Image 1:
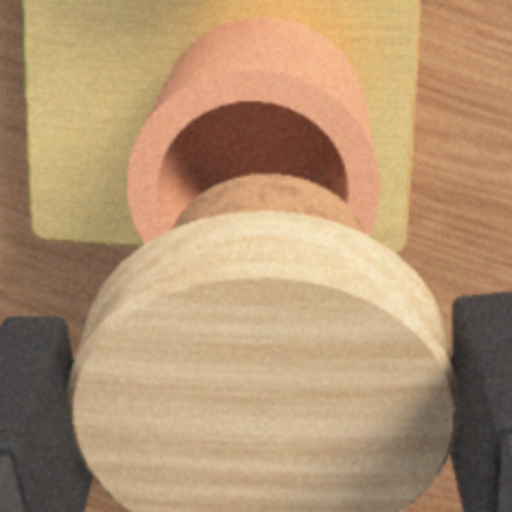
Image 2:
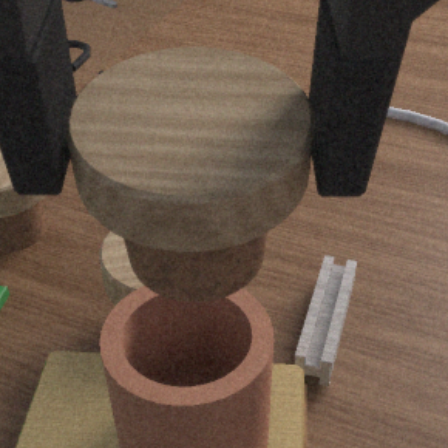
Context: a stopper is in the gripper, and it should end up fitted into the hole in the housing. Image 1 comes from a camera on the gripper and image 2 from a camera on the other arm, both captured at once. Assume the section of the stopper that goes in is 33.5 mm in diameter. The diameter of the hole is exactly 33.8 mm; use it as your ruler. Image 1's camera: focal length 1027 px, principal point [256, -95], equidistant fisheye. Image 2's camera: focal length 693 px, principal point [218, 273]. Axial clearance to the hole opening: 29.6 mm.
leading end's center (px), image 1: [268, 264]
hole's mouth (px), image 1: [252, 191]
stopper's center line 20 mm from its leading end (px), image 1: [265, 343]
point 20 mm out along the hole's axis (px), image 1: [246, 237]
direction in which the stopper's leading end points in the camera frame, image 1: [0.03, -0.21, 0.98]
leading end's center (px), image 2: [196, 249]
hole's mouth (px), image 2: [186, 334]
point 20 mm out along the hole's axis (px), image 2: [182, 278]
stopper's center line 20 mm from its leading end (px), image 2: [193, 183]
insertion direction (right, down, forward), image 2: [0.02, 0.73, 0.68]
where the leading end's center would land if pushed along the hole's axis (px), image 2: [201, 335]
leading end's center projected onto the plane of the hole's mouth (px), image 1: [273, 193]

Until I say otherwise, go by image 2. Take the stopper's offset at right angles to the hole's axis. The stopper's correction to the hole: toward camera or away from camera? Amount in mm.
Away from camera, 0.8 mm.

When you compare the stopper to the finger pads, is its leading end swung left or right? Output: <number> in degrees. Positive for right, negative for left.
+0.7

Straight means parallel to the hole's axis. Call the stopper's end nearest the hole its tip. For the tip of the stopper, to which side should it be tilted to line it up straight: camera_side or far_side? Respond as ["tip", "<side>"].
["tip", "camera_side"]

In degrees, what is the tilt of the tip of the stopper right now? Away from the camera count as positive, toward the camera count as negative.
+6.9°

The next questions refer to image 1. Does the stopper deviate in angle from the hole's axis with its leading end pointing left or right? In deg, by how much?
1.7 degrees left
